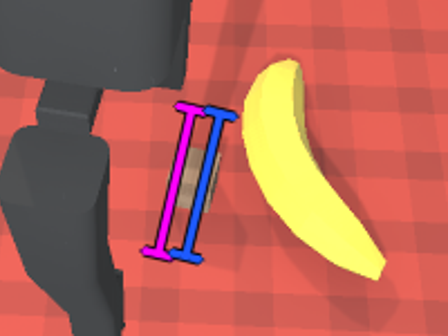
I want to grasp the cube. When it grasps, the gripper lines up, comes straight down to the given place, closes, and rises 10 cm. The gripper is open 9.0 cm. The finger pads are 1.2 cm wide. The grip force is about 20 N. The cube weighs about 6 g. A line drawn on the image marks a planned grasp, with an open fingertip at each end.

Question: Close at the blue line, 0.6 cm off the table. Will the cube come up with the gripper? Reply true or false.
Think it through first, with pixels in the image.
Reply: Open fingertips: [185, 256] and [220, 113]
Way in: clear.
The fingers overlap it by 1.6 cm from their tips.
Width at the pads: 2.1 cm
Once gripped, the pads press on it head-on.
Weight: about 6 g
Center of mass: [193, 179], 0.7 cm horizontally from the middle of where it's gripped
The pads can hold that.
Answer: true
